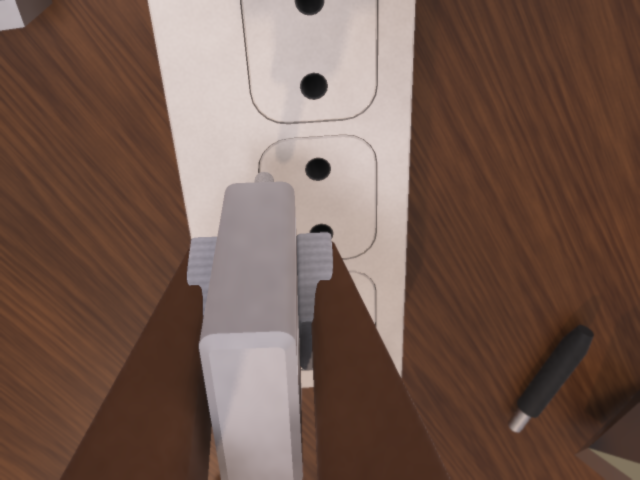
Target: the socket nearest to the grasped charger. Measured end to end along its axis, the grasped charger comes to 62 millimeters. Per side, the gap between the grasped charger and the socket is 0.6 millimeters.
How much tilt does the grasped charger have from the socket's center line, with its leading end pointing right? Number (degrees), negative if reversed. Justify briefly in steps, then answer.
Leading end at (267, 214)
50 mm back along its center line: (258, 369)
If it were straight, that would be at (266, 365)
The difference has a component of 8.5 px left
At about 5.86 px/mm, that's 8.5 / 5.86 = 1.5 mm
Its back end leans asin(1.5 / 50) = 2° that way, so its leading end points right
Answer: 2

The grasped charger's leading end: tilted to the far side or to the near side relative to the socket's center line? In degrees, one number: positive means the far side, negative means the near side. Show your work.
If it were straight, the grasped charger would be seen about 31° from end-on
It's seen about 32° from end-on
Its back end leans 32 - 31 = 1° to the far side, so its leading end points to the near side
Answer: -1

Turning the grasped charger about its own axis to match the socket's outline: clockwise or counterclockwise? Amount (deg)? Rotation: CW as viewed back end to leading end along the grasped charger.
Counterclockwise, 1 deg

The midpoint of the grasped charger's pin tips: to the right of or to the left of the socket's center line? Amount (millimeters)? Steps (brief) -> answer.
Leading end at (267, 214), socket at (319, 202)
Gap along the axis ≈ 11.5 mm
Pushed straight in, it lands at (267, 191)
Its miss has a component of 51.7 px left
Scale that way ≈ 3.97 px/mm
Offset = 51.7 / 3.97 = 13.0 mm
Answer: Left, 13.0 mm

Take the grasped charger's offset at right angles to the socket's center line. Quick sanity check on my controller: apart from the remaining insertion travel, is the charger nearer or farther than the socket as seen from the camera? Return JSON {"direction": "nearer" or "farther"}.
{"direction": "nearer"}

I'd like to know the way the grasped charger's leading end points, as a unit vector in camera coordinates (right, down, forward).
[-0.04, -0.56, 0.83]

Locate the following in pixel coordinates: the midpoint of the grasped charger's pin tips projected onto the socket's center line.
(322, 226)
